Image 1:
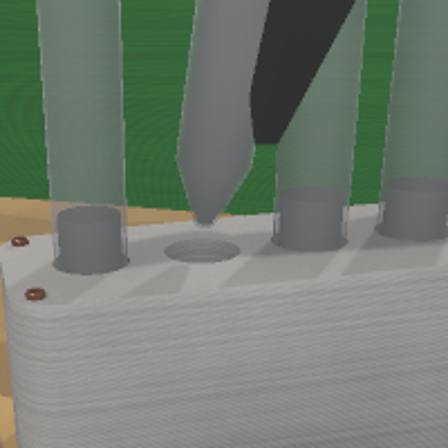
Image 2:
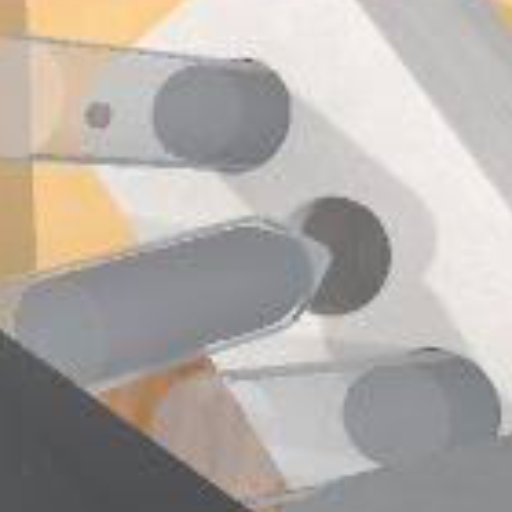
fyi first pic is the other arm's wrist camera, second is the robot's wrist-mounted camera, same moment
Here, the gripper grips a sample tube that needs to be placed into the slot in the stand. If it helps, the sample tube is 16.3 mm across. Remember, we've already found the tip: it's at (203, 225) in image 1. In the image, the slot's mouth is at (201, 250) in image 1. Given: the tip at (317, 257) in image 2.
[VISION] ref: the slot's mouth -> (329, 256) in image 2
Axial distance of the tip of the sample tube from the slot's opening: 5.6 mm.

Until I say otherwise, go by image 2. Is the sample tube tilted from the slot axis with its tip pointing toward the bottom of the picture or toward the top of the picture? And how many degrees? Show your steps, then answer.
Tip at (317, 257)
50 mm back along its center line: (87, 325)
If it were straight, that would be at (109, 260)
The difference has a component of 65.0 px toward the bottom of the picture
At about 8.2 px/mm, that's 65.0 / 8.2 = 7.9 mm
Its rear end leans asin(7.9 / 50) = 9° that way, so its tip points toward the top of the picture
So: 9 degrees up
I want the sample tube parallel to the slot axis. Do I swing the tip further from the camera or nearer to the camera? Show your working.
If it were straight, the sample tube would be seen about 27° from end-on
It's seen about 32° from end-on
Its rear end leans 32 - 27 = 5° further from the camera, so its tip points nearer to the camera
So: further
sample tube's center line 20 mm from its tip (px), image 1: (217, 137)
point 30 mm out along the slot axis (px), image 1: (203, 114)
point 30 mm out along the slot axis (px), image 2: (215, 258)
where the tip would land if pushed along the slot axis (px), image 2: (336, 256)
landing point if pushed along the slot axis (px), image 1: (203, 249)
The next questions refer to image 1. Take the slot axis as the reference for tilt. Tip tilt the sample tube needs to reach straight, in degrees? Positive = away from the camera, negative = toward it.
-7°
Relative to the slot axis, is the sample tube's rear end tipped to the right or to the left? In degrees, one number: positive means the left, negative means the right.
-7
